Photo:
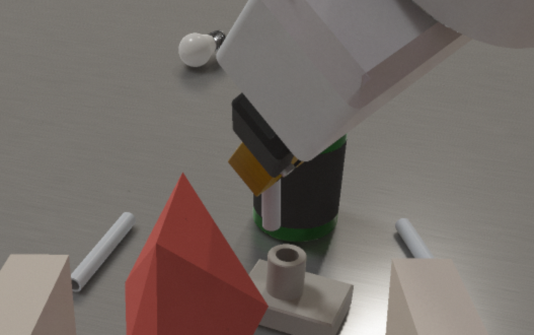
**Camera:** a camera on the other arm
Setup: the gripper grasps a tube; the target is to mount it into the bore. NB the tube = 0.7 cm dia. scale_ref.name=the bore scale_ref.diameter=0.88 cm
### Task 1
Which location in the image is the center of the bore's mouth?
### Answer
(287,254)

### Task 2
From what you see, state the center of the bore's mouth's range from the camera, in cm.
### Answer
31.4 cm

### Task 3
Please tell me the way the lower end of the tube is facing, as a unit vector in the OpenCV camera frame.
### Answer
[0.04, 0.69, 0.72]

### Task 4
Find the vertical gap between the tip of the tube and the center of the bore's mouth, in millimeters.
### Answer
10.1

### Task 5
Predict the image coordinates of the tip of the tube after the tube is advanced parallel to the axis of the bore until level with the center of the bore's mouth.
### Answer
(270,246)

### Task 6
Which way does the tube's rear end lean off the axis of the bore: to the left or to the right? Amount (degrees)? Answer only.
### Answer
3° left

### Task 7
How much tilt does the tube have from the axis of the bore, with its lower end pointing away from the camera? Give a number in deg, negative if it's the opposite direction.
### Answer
11

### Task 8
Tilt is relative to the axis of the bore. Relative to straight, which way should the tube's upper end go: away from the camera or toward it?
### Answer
Its upper end should go away from the camera.

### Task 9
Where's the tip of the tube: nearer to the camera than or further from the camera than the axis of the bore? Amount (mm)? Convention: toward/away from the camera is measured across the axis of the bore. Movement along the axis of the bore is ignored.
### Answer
4.9 mm further

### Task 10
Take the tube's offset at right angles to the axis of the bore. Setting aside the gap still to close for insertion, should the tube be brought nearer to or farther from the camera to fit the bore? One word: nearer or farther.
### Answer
nearer

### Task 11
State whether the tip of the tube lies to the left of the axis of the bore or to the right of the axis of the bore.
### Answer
left

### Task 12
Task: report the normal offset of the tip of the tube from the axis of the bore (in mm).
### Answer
8.3
